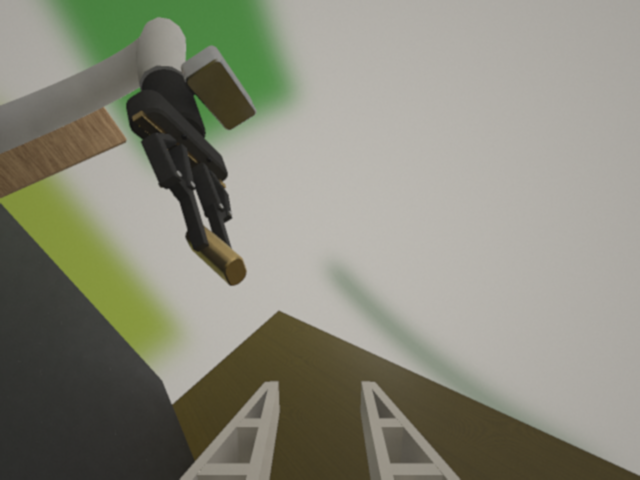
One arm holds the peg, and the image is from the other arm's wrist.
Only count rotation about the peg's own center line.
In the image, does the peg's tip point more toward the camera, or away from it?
Toward

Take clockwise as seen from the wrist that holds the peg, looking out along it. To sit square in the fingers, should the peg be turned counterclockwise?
No
